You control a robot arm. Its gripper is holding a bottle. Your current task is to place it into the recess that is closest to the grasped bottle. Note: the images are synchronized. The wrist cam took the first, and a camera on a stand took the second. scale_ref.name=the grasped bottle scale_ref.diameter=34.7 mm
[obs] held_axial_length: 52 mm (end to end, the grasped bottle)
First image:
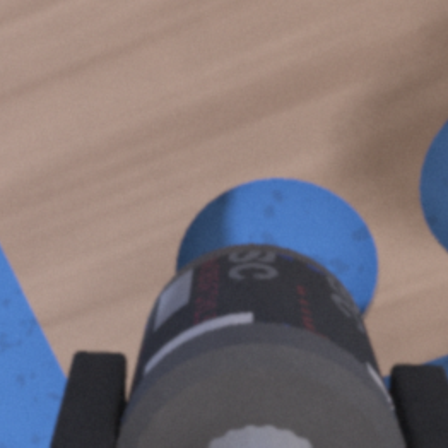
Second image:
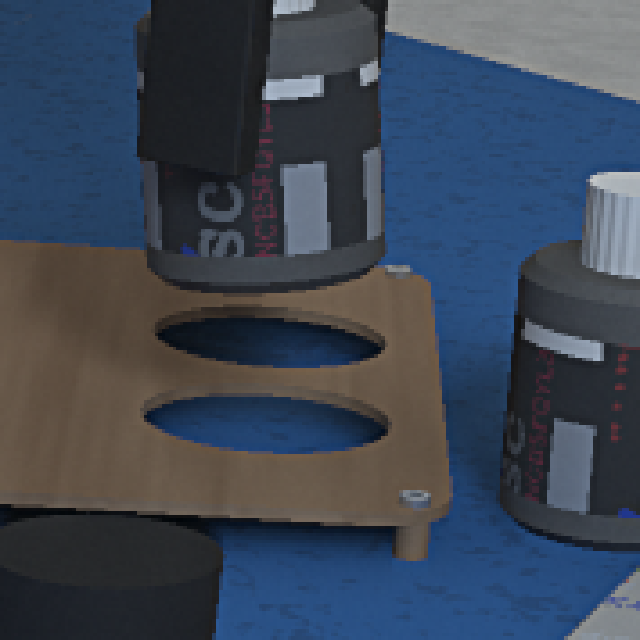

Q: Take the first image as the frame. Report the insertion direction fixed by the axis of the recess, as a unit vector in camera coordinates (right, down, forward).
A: [0.03, -0.23, 0.97]
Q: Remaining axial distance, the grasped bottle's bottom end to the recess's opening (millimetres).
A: 23.8 mm
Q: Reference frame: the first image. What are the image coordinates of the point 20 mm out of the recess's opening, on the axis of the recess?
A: (284, 332)
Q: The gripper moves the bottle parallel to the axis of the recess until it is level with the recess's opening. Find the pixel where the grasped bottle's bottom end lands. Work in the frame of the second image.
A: (255, 425)
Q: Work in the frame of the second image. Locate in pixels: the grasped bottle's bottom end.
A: (267, 271)
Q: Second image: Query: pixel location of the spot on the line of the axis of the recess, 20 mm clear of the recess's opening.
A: (277, 289)
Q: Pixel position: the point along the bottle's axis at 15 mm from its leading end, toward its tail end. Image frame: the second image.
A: (262, 171)
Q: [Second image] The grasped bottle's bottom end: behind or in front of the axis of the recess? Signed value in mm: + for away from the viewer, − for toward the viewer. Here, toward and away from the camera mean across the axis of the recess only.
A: -4.6
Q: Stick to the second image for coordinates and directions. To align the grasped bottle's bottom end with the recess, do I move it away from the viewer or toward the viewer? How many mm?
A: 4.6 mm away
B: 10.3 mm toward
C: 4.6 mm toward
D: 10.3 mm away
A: A
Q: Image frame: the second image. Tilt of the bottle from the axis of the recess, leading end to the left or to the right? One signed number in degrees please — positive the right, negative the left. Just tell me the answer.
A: 7
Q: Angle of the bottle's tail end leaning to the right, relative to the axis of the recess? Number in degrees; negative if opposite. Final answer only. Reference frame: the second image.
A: -7
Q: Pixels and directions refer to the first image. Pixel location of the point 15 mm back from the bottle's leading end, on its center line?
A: (256, 393)
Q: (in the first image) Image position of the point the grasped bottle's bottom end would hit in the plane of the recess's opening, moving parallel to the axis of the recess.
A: (250, 274)
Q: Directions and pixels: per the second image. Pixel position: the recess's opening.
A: (266, 417)
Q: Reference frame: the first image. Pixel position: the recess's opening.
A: (277, 273)
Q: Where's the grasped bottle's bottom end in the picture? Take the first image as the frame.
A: (254, 346)
